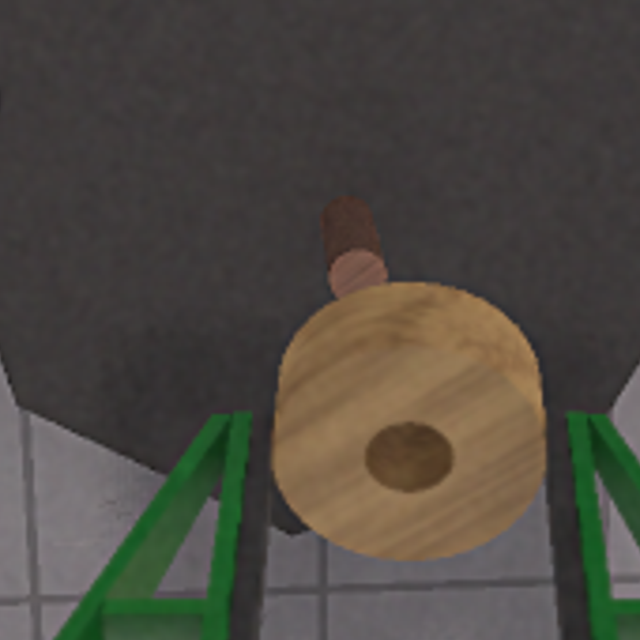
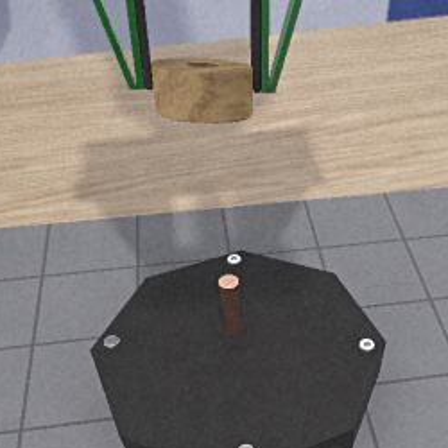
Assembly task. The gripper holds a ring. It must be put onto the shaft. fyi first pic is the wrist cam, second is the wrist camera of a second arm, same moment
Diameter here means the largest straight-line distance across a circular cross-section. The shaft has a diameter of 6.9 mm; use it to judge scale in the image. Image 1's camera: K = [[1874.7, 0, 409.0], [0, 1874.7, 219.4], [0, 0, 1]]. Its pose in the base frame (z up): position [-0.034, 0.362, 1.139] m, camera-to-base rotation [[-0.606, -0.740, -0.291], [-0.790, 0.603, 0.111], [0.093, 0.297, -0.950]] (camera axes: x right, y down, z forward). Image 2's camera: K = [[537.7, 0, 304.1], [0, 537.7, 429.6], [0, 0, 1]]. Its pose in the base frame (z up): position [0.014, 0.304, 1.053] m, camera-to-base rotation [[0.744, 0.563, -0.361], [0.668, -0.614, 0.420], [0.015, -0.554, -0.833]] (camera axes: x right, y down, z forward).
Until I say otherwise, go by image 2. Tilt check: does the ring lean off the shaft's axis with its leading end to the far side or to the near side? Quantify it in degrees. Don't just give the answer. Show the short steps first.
Leading end at (205,112)
10 mm back along its center line: (202,62)
If it were straight, that would be at (198,65)
The difference has a component of 5.3 px to the far side
At about 2.03 px/mm, that's 5.3 / 2.03 = 2.6 mm
Its tail end leans asin(2.6 / 10) = 15° that way, so its leading end points to the near side
So: Near side, 15 deg

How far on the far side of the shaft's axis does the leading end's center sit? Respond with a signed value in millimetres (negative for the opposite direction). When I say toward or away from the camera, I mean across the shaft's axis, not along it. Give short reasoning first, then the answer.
Image 2: leading end at (205,112), shaft at (228,281)
Image 1: leading end at (409,388), shaft at (358,277)
Let g be the gap along the axis, d the offset away from image 2's camera, and s the offset to the right in image 2
s ≈ -0.3 mm
In image 2 it looks 39.1 mm out along the axis: 0.76 g + 0.65 d = 39.1
In image 1 it looks 10.4 mm out along the axis: 0.33 g + 0.92 d - 0.19 s = 10.4
Solving: g = 60.3 mm, d = -10.4 mm
So: -10.4

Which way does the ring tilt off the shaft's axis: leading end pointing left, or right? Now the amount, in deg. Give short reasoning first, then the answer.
Leading end at (205,112)
10 mm back along its center line: (202,62)
If it were straight, that would be at (198,65)
The difference has a component of 3.8 px right
At about 4.49 px/mm, that's 3.8 / 4.49 = 0.8 mm
Its tail end leans asin(0.8 / 10) = 5° that way, so its leading end points left
So: Left, 5 deg
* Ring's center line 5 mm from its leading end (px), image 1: (409,424)
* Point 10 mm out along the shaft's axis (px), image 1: (364,306)
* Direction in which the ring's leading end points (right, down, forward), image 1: [0.00, -0.53, 0.85]
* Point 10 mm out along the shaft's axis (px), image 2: (225,257)
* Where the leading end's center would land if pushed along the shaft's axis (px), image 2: (230,303)
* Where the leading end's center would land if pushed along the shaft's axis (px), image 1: (361,191)

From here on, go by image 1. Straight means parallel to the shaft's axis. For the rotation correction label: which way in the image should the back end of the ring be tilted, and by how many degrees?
Right, 8°

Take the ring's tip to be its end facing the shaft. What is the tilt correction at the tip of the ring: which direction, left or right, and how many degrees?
Left, 8°
